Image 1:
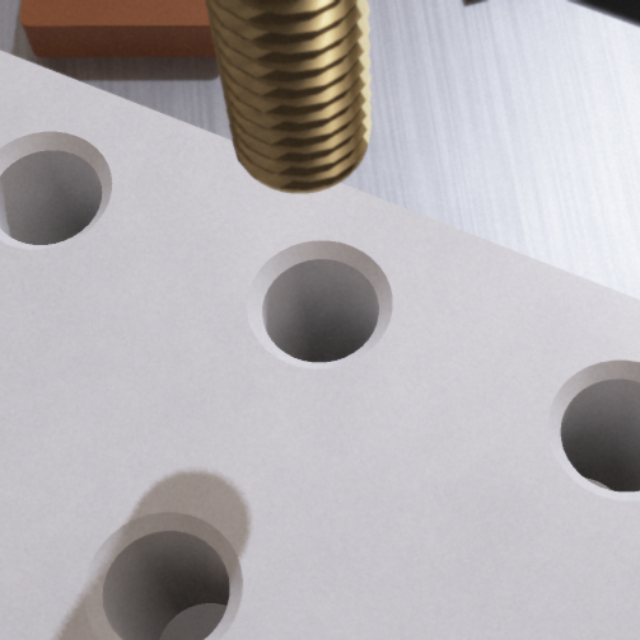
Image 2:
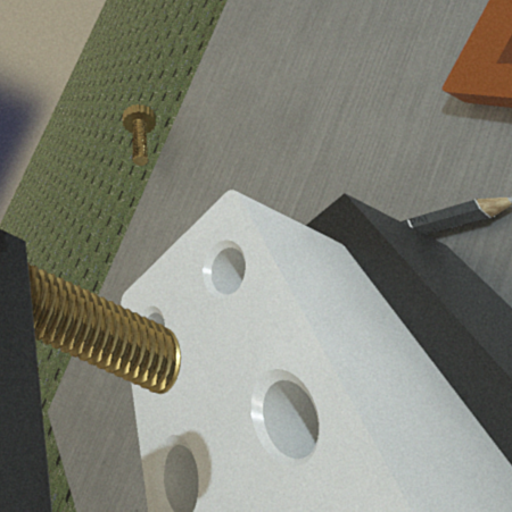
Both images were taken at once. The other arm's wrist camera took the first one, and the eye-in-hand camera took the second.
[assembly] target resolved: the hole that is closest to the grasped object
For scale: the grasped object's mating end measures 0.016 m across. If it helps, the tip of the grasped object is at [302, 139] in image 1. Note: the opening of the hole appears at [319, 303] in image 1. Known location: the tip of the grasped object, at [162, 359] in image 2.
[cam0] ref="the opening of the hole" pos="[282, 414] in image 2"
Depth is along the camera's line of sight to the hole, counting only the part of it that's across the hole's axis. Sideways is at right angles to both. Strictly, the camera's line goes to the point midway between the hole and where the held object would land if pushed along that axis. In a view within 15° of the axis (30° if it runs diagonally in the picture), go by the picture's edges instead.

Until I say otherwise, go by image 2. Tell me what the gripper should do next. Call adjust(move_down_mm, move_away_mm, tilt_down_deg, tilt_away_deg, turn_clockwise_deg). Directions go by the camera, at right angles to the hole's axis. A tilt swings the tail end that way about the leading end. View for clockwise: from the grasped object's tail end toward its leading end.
adjust(0.1, 0.0, 0, 0, 0)

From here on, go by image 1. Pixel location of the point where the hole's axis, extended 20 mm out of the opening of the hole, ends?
[311, 226]

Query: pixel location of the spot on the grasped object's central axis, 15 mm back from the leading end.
[292, 47]

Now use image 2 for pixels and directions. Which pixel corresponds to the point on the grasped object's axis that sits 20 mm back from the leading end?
[96, 329]

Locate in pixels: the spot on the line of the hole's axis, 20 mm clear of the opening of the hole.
[220, 386]

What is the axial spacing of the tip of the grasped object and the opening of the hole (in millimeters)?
38

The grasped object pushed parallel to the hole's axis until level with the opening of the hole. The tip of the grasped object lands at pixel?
[282, 414]

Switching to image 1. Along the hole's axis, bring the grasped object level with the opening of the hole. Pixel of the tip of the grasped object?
[319, 302]
